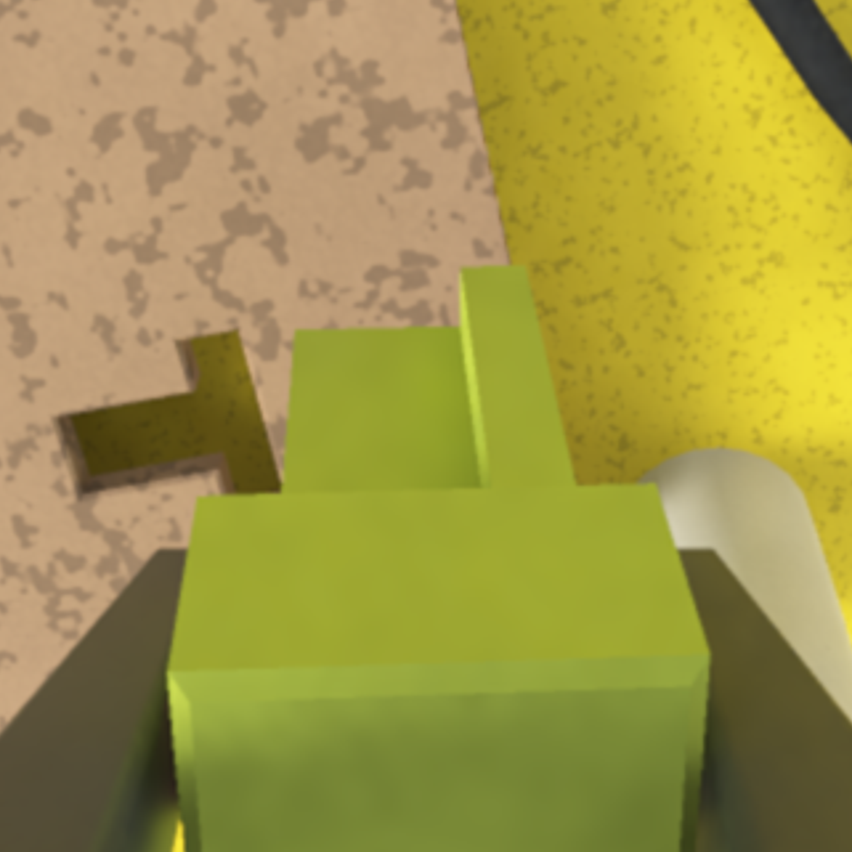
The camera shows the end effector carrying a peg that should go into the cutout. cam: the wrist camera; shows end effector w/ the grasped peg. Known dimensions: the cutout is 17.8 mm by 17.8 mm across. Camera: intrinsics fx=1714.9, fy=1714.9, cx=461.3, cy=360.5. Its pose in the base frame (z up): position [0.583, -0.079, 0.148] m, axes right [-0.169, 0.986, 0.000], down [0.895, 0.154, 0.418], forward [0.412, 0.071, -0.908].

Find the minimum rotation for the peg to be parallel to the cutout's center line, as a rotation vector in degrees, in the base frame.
[3, 0, 0]
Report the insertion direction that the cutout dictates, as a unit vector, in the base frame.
[0.00, 0.00, -1.00]
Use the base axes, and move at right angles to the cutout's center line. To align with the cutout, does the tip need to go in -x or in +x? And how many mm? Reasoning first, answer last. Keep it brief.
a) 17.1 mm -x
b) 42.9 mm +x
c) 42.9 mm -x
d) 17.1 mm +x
Move right ≈ -18.4 mm, along [0.06, 1.00, 0.00]
Move away from the camera ≈ 18.2 mm, along [1.00, -0.06, 0.00]
x: -18.4 × 0.06 + 18.2 × 1.0 = 17.1 mm
So: d
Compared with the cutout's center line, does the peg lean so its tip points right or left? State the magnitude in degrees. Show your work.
Tip at (410, 370)
50 mm back along its center line: (437, 796)
If it were straight, that would be at (383, 785)
The difference has a component of 55.4 px right
At about 19.45 px/mm, that's 55.4 / 19.45 = 2.8 mm
Its back end leans asin(2.8 / 50) = 3° that way, so its tip points left
So: 3 deg left
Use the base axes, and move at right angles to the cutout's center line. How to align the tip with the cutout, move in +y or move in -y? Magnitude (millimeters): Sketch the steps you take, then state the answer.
Move right ≈ -18.4 mm, along [0.06, 1.00, 0.00]
Move away from the camera ≈ 18.2 mm, along [1.00, -0.06, 0.00]
y: -18.4 × 1.0 + 18.2 × -0.06 = -19.5 mm
So: 19.5 mm -y
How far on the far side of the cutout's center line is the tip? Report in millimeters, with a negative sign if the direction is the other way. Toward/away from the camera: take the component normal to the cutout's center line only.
-18.2
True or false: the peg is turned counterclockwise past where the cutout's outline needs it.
False
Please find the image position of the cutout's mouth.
(165, 440)
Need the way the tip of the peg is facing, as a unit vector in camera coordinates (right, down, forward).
[-0.05, -0.43, 0.90]
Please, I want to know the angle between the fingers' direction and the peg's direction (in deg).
3
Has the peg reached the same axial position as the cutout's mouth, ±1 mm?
No
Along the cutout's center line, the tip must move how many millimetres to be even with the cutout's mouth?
14.2 mm
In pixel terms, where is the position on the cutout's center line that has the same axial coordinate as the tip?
(138, 521)
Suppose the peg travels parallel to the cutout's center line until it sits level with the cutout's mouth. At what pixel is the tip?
(414, 299)
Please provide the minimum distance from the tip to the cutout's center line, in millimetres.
25.9
